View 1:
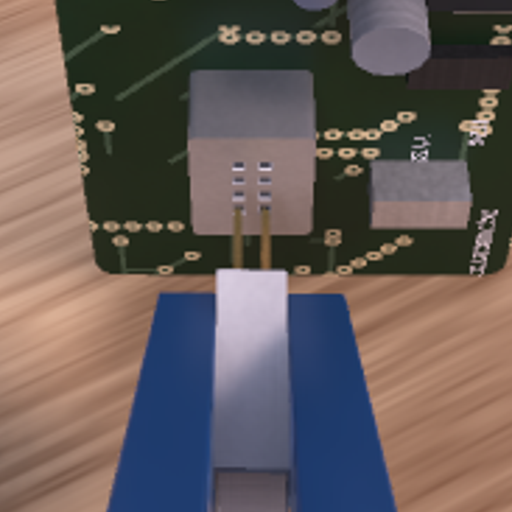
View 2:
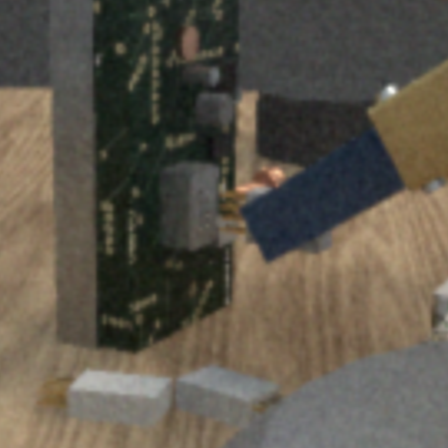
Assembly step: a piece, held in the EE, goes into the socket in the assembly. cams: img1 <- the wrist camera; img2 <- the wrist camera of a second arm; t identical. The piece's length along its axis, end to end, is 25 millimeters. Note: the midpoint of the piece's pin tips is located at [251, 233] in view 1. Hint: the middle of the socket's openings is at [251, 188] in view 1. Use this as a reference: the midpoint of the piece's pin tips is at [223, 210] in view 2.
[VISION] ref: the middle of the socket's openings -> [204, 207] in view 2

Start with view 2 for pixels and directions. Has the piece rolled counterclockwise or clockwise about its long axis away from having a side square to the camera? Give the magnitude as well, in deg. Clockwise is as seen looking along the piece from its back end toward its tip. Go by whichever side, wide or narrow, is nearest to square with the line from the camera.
Can't tell exactly from this view: probably between 1 degree counterclockwise and 41 degrees counterclockwise. A closer look or another angle would help.

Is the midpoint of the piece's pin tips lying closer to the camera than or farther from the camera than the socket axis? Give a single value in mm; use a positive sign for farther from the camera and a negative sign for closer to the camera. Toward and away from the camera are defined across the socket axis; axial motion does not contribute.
-0.1
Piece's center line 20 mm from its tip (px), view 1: [251, 441]
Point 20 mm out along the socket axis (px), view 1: [253, 386]
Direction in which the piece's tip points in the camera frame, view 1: [0.02, -0.72, 0.69]
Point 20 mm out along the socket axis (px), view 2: [286, 219]
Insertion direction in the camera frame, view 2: [-0.86, -0.19, 0.48]
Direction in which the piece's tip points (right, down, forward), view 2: [-0.85, -0.19, 0.49]
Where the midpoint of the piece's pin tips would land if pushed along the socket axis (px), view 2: [204, 207]
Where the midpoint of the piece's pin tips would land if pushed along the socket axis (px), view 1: [251, 188]

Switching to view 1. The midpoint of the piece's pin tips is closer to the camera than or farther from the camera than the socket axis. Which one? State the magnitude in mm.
0.0 mm
